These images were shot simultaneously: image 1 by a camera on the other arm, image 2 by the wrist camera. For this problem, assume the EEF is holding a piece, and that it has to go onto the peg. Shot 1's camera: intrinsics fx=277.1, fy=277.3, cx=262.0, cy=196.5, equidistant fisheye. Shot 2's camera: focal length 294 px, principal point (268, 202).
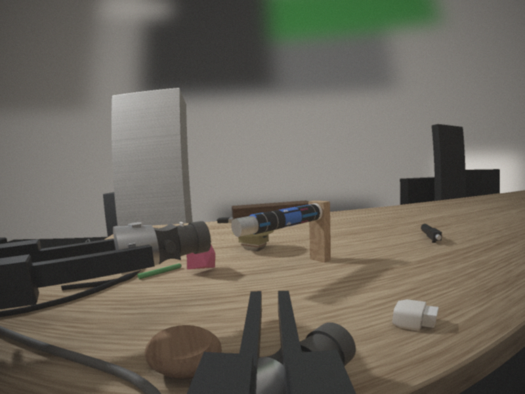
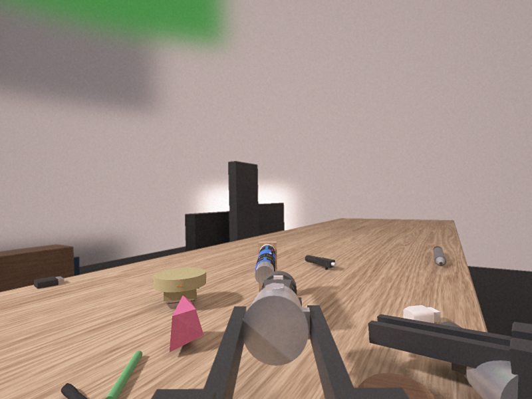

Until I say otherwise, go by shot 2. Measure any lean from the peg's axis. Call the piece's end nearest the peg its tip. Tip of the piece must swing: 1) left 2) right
1
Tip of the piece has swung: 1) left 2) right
2
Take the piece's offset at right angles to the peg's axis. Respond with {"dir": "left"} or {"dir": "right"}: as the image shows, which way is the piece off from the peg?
{"dir": "right"}
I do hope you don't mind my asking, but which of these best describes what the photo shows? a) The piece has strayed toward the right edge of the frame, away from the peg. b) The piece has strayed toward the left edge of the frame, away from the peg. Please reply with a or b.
a
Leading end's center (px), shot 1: (204, 236)
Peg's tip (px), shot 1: (236, 227)
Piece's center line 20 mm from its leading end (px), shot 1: (179, 240)
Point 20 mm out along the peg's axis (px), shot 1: (216, 231)
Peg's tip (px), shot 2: (264, 275)
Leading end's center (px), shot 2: (279, 287)
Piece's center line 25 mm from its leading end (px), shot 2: (278, 300)
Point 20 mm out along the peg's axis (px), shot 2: (263, 282)
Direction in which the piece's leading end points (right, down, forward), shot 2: [0.07, -0.02, 1.00]
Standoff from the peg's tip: 37.3 mm
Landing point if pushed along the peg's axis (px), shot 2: (278, 274)
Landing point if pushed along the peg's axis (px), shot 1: (244, 228)
